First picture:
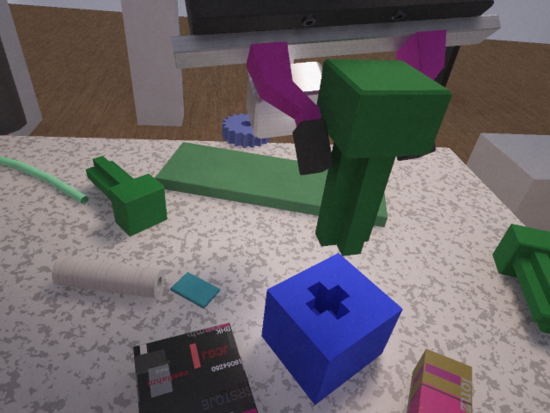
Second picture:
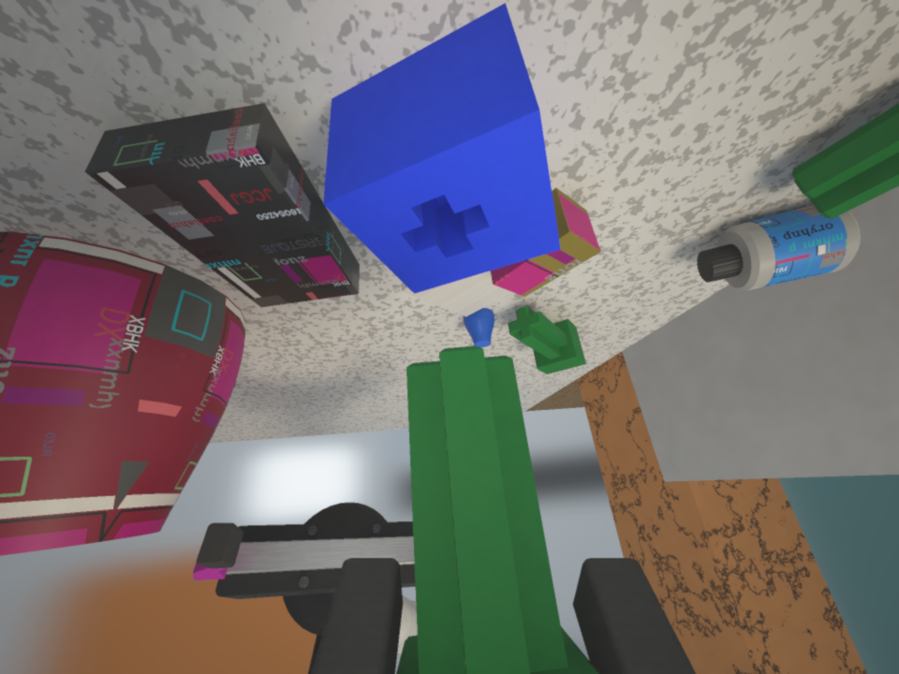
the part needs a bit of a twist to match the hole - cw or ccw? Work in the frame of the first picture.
ccw
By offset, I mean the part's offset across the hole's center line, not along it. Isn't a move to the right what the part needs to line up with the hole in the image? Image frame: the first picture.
Yes
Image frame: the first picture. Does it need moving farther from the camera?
No.
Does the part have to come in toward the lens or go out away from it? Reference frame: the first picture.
in
